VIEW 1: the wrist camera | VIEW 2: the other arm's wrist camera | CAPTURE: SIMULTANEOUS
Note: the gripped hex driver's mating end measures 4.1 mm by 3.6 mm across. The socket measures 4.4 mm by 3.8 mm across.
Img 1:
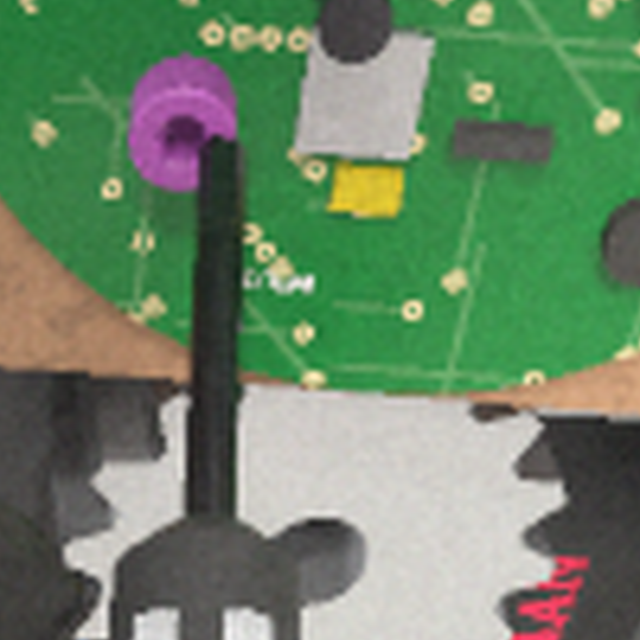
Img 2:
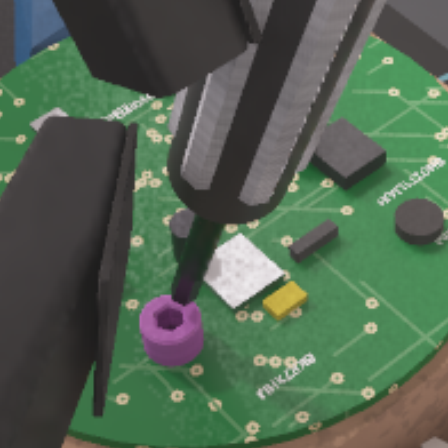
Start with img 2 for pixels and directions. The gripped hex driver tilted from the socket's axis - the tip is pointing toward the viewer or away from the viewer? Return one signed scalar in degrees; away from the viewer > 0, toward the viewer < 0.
18

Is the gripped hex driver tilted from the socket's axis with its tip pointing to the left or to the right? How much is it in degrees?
10° left

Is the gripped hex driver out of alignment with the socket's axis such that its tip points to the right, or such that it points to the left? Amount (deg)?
10° left

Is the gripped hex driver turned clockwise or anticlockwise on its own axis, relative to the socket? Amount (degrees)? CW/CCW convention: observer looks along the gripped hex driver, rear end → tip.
0°

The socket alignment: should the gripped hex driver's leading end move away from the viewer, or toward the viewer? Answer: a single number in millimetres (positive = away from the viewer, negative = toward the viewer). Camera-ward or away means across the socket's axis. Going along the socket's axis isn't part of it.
-2.3

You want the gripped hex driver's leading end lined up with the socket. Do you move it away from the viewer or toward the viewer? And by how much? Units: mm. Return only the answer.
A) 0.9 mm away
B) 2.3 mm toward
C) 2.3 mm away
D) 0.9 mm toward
B
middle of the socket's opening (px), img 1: [182, 142]
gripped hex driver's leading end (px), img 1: [223, 149]
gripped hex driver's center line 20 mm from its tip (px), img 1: [215, 350]
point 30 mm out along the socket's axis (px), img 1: [179, 345]
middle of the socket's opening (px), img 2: [169, 317]
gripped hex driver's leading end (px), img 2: [183, 294]
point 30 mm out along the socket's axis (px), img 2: [146, 180]
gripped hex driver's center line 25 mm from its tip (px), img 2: [208, 223]
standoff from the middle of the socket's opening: 2.0 mm
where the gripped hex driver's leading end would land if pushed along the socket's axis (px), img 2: [184, 302]
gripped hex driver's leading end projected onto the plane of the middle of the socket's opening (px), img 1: [223, 137]
